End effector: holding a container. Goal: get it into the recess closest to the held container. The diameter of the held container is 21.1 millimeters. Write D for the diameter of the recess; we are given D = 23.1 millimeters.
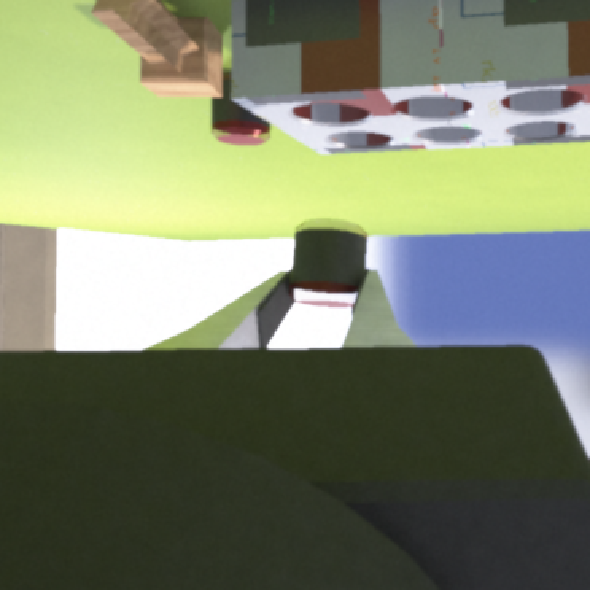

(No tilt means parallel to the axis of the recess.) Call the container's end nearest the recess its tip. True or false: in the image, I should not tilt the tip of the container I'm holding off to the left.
False
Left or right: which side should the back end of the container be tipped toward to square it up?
Right
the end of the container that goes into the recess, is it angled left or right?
right
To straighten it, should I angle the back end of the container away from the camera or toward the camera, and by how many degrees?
Away from the camera, 10 degrees
